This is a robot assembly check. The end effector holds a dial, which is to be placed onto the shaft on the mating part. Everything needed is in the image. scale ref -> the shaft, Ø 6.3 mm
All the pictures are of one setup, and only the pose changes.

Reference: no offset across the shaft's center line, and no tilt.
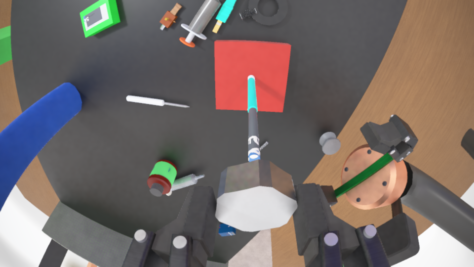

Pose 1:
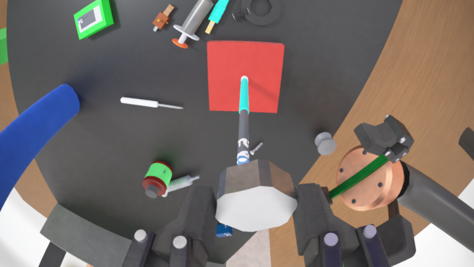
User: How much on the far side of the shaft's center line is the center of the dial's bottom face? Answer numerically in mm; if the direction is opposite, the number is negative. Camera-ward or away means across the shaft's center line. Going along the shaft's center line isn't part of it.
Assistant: -0.1
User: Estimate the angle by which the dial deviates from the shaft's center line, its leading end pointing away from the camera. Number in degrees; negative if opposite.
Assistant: -0.1
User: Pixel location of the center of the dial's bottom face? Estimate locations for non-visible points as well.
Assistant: (254, 186)
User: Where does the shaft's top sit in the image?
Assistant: (243, 163)
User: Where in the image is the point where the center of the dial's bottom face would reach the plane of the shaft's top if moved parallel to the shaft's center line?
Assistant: (253, 163)
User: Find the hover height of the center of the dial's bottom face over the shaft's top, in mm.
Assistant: 16.0 mm

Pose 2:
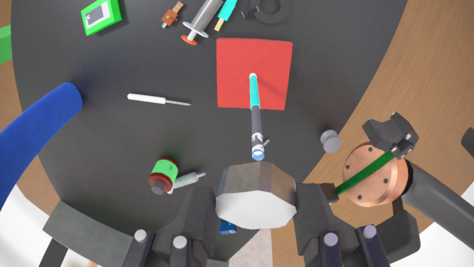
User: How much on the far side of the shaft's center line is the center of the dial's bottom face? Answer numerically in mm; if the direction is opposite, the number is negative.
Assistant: 0.2
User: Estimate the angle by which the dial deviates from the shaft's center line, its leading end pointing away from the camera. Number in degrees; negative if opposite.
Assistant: -3.9
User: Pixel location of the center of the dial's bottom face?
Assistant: (257, 186)
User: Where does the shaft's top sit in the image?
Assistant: (258, 156)
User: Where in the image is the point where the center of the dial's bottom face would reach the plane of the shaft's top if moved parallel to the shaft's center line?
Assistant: (256, 157)
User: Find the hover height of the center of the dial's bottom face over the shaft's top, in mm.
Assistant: 19.9 mm
